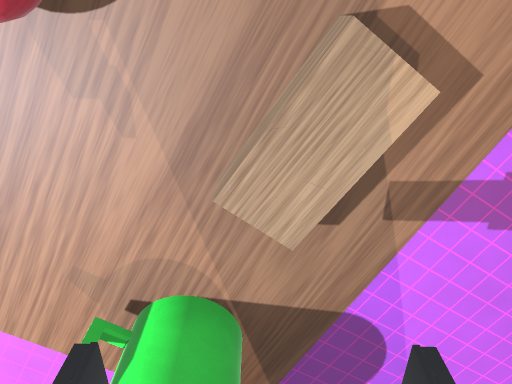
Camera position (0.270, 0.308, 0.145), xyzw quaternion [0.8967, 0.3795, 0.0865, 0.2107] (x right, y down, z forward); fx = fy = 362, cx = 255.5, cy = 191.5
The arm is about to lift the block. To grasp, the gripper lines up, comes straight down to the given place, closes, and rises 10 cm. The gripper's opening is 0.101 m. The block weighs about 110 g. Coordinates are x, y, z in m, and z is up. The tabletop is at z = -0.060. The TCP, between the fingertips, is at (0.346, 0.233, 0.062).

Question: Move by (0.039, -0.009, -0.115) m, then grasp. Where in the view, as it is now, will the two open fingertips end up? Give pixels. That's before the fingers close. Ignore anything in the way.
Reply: (211, 248) and (364, 249)

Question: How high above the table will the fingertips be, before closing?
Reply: 0.007 m

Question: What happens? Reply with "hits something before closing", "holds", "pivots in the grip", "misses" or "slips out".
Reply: misses

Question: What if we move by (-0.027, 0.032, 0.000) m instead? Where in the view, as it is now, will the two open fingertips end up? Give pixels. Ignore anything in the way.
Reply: (92, 266) and (446, 269)

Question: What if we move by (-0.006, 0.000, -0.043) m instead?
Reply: (130, 273) and (362, 275)

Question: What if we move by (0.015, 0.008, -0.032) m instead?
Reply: (173, 307) and (412, 309)
